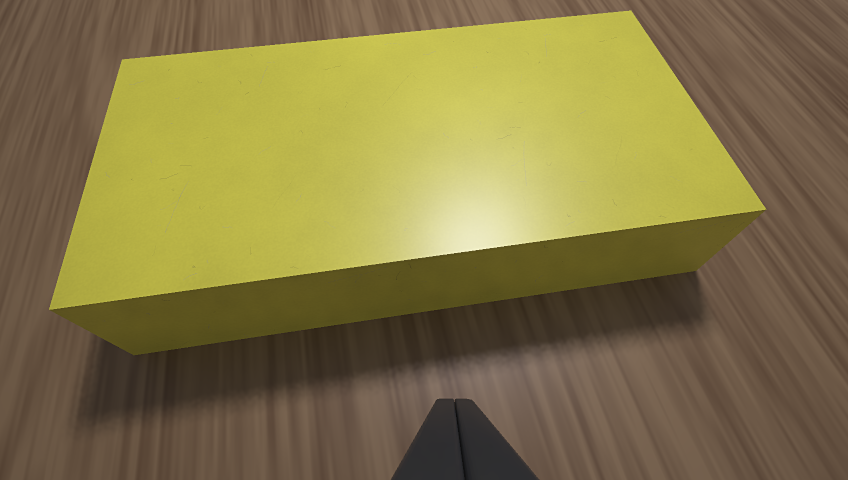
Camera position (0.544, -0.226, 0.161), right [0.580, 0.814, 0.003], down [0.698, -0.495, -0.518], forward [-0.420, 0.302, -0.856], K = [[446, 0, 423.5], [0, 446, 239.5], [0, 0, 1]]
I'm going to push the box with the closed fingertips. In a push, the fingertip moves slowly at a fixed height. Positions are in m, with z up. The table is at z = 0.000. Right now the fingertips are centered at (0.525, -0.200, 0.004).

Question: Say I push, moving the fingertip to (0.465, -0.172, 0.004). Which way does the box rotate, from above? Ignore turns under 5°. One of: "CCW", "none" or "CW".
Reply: none
